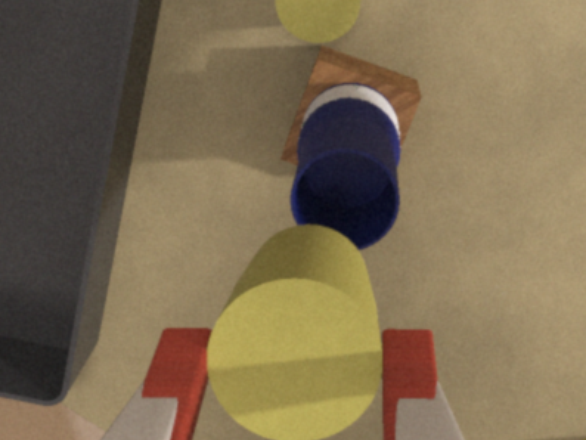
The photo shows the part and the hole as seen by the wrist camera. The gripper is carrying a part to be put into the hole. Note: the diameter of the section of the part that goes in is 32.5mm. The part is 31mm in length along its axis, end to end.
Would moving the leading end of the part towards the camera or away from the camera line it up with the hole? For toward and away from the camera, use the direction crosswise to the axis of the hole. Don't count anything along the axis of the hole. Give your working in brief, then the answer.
Leading end at (308, 281), hole at (345, 201)
Gap along the axis ≈ 60.4 mm
Pushed straight in, it lands at (323, 180)
Its miss has a component of 18.4 px towards the camera
Scale that way ≈ 2.95 px/mm
Offset = 18.4 / 2.95 = 6.2 mm
=> away

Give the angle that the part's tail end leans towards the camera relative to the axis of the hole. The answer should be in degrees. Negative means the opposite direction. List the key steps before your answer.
If it were straight, the part would be seen about 30° from end-on
It's seen about 28° from end-on
Its tail end leans 30 - 28 = 2° towards the camera, so its leading end points away from the camera
=> 2

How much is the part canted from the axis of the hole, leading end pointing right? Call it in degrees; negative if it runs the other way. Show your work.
Leading end at (308, 281)
30 mm back along its center line: (295, 358)
If it were straight, that would be at (296, 363)
The difference has a component of 1.1 px left
At about 5.08 px/mm, that's 1.1 / 5.08 = 0.2 mm
Its tail end leans asin(0.2 / 30) = 0° that way
=> 0

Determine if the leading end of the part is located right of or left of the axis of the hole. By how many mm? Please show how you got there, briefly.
Leading end at (308, 281), hole at (345, 201)
Gap along the axis ≈ 60.4 mm
Pushed straight in, it lands at (323, 180)
Its miss has a component of 23.3 px left
Scale that way ≈ 3.12 px/mm
Offset = 23.3 / 3.12 = 7.5 mm
=> 7.5 mm left

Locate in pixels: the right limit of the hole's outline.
(395, 206)

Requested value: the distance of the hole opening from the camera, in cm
24.2 cm

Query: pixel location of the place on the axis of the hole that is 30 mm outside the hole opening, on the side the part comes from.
(341, 246)

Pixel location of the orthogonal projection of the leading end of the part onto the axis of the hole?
(336, 308)

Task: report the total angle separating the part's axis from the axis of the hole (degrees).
2
